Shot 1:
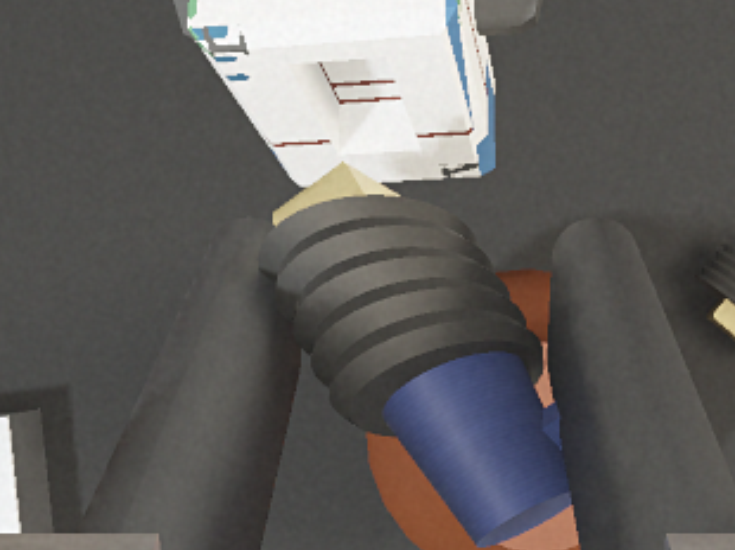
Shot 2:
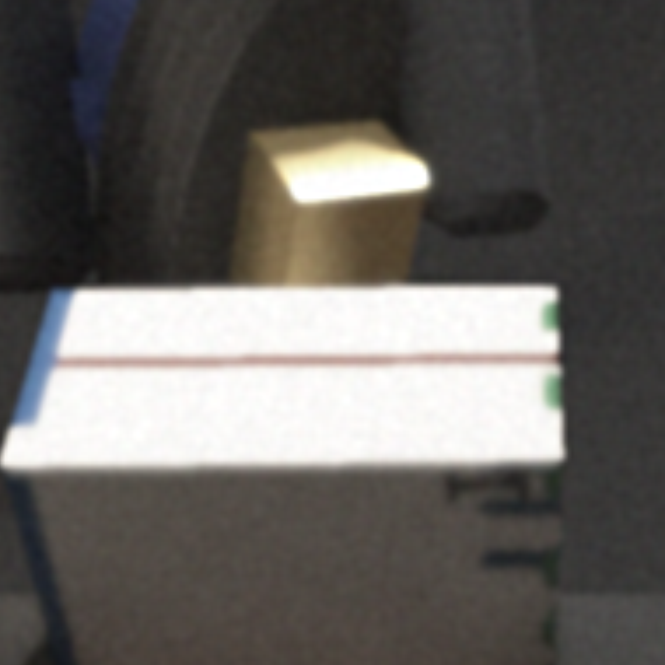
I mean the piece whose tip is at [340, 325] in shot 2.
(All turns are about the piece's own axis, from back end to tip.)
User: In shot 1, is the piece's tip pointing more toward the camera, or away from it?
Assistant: away

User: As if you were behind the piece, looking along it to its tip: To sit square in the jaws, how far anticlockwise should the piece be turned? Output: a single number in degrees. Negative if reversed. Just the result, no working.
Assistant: -23

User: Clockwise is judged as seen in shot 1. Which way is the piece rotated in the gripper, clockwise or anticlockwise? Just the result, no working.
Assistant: anticlockwise

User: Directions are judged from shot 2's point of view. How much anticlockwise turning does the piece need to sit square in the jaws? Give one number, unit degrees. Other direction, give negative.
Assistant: 23
